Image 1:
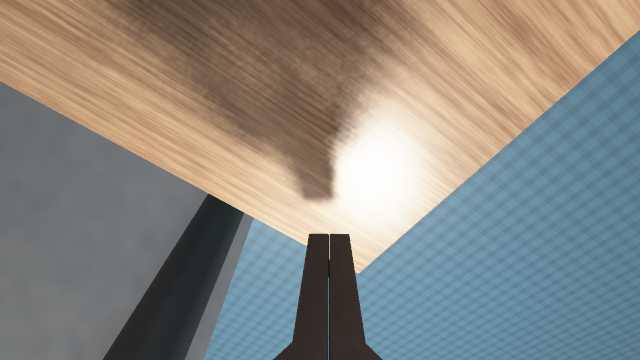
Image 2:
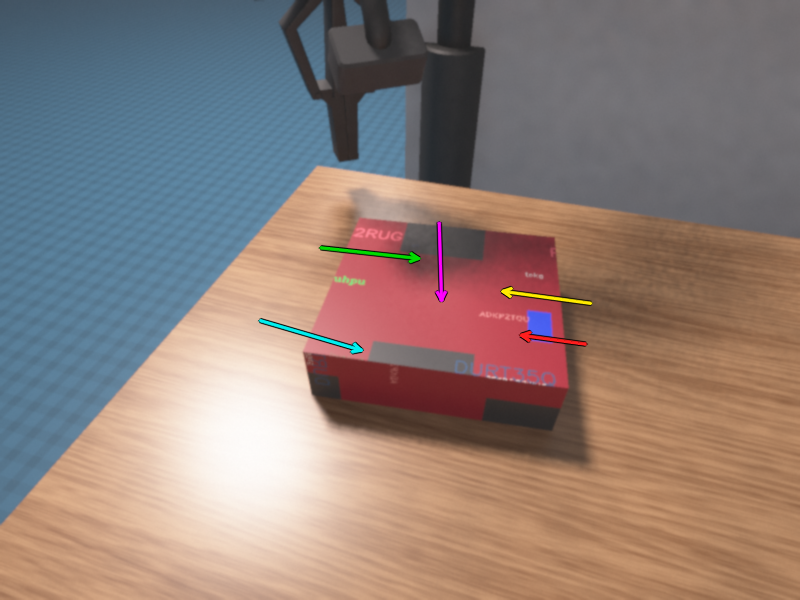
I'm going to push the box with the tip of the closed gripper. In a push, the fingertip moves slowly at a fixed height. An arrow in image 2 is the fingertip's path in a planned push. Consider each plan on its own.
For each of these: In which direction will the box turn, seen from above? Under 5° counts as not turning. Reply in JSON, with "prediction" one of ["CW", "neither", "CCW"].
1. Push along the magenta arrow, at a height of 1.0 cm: {"prediction": "neither"}
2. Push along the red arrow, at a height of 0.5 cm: {"prediction": "neither"}
